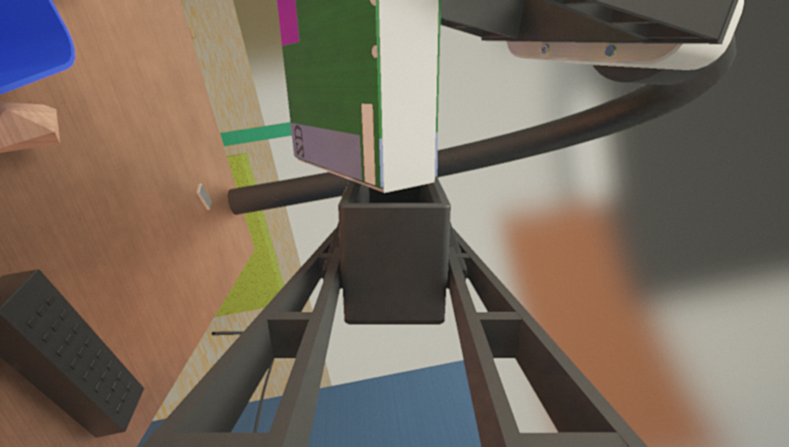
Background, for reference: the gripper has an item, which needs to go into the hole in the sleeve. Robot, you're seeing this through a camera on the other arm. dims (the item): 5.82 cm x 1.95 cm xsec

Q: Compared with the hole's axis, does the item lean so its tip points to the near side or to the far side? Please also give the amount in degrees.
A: 0°
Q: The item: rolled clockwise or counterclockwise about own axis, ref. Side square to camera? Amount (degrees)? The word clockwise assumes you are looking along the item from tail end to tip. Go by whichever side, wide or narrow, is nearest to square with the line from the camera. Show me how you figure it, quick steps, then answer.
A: Across its tip, its midline runs from (332, 173) to (377, 165)
Square to the camera, that would run from (329, 170) to (382, 168)
So it's rolled about 30° counterclockwise
Answer: 30° counterclockwise
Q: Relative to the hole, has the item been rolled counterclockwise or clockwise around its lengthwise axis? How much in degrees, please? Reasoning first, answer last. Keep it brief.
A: Across its tip, its midline runs from (332, 173) to (377, 165)
Matched to the hole, that would run from (329, 169) to (382, 168)
So it's rolled about 36° counterclockwise
Answer: 36° counterclockwise
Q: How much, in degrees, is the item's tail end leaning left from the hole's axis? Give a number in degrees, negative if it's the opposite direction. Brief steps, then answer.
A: Tip at (355, 169)
30 mm back along its center line: (350, 72)
If it were straight, that would be at (352, 72)
The difference has a component of 1.6 px left
At about 3.28 px/mm, that's 1.6 / 3.28 = 0.5 mm
Its tail end leans asin(0.5 / 30) = 1° that way, so its tip points right
Answer: 1
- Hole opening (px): (394, 176)
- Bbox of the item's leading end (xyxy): [297, 154, 433, 191]
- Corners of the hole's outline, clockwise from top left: (368, 159), (420, 159), (435, 201), (353, 201)
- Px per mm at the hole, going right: 3.0
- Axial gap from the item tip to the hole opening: 2.4 mm
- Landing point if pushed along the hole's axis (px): (356, 176)
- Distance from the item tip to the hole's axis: 12.9 mm
